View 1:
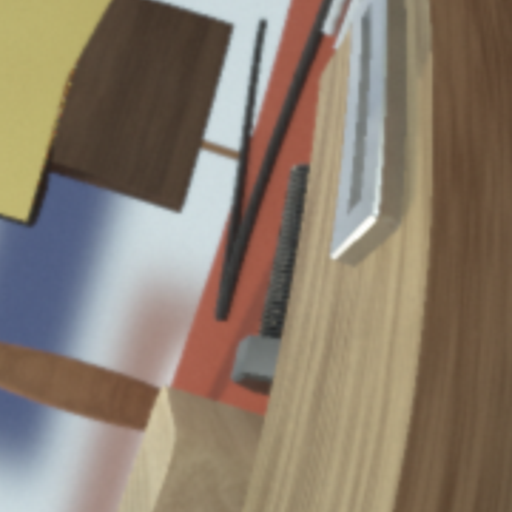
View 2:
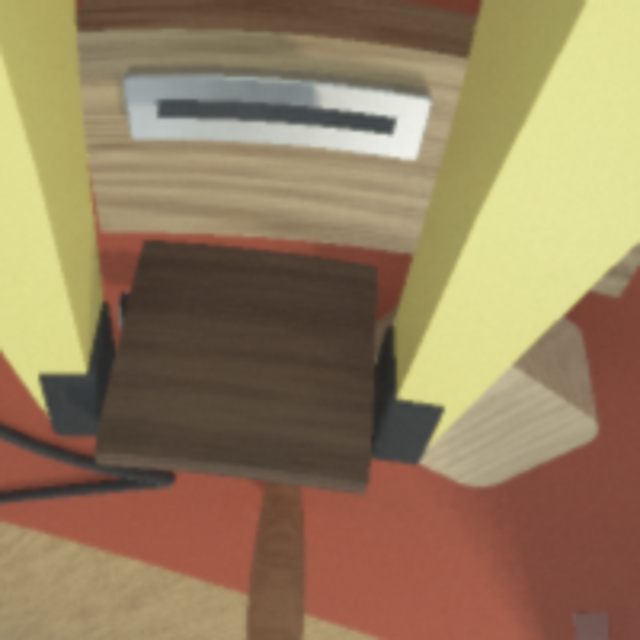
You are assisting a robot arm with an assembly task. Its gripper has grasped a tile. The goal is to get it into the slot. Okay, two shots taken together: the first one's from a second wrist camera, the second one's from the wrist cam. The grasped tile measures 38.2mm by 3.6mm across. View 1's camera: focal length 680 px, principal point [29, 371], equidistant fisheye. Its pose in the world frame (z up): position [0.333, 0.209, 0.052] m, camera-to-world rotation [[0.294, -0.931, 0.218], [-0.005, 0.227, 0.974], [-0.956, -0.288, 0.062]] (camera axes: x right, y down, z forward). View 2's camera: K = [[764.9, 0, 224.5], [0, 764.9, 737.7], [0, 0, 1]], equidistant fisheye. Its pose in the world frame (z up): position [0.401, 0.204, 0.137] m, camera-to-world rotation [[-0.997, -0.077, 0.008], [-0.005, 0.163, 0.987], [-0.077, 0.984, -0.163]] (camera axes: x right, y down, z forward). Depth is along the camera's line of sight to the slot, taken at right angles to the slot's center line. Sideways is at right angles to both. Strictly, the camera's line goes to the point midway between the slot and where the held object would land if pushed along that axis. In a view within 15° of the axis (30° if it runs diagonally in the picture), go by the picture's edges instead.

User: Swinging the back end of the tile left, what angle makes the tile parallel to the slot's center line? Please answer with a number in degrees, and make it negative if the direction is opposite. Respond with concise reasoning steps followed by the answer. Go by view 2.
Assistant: Leading end at [260, 255]
30 mm back along its center line: [240, 398]
If it were straight, that would be at [248, 397]
The difference has a component of 8.2 px left
At about 6.94 px/mm, that's 8.2 / 6.94 = 1.2 mm
Its back end leans asin(1.2 / 30) = 2° that way, so its leading end points right
So: -2
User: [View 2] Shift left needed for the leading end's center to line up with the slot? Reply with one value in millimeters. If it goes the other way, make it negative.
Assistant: -0.8
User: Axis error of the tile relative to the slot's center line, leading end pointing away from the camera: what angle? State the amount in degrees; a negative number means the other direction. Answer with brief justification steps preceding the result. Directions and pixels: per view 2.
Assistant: If it were straight, the tile would be seen about 44° from end-on
It's seen about 45° from end-on
Its back end leans 45 - 44 = 1° away from the camera, so its leading end points toward the camera
So: -1
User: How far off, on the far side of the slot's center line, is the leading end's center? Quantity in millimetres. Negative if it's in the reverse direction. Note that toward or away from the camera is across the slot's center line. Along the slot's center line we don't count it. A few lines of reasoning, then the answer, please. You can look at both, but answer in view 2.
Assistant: View 2: leading end at [260, 255], slot at [276, 113]
View 1: leading end at [211, 111], slot at [363, 95]
Let g be the gap along the axis, d the offset away from view 2's camera, and s the offset to the right in view 2
s ≈ -0.8 mm
In view 2 it looks 24.7 mm out along the axis: 0.55 g + 0.83 d = 24.7
In view 1 it looks 22.1 mm out along the axis: 0.96 g + 0.2 d - 0.19 s = 22.1
Solving: g = 19.3 mm, d = 16.9 mm
So: 16.9
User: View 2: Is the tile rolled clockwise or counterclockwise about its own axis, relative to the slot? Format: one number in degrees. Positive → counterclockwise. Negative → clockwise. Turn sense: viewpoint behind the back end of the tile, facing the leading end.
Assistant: -1
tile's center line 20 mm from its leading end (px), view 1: [92, 74]
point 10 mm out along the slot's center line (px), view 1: [299, 71]
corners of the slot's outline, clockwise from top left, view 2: [155, 99], [397, 117], [393, 136], [157, 118]
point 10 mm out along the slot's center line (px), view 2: [273, 146]
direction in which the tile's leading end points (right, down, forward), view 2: [0.12, -0.98, 0.15]
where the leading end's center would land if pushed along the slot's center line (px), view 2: [265, 185]
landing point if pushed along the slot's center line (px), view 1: [321, 149]
